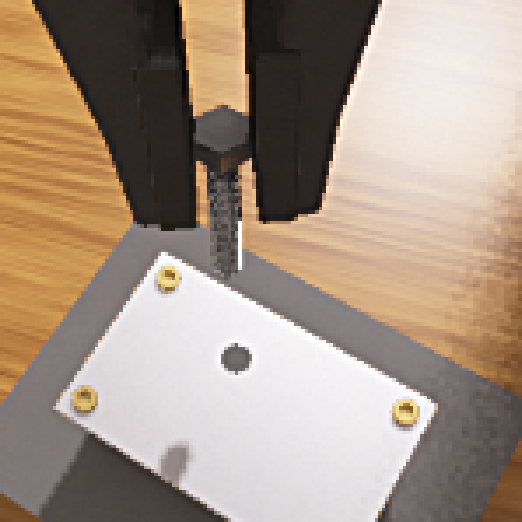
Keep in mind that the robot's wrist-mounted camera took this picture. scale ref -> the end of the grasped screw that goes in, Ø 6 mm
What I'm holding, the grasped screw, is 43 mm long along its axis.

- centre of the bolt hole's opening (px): (236, 358)
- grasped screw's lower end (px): (226, 265)
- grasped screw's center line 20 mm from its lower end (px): (224, 210)
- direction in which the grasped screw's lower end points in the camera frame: [0.05, 0.49, 0.87]
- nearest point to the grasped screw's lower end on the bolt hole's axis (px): (231, 303)
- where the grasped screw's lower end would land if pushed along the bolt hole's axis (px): (231, 325)

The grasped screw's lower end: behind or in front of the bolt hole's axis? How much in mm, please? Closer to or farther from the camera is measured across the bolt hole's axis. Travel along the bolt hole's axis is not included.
8.1 mm behind

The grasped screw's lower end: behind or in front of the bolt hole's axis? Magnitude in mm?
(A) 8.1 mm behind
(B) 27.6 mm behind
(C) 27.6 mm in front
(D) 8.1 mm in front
A

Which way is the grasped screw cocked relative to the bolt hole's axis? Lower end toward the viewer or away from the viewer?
toward

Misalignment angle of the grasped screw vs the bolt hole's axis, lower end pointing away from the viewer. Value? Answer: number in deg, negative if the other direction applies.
-5

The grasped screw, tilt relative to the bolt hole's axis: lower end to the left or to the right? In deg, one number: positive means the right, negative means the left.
-1
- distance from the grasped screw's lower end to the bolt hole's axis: 8.1 mm
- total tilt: 6°
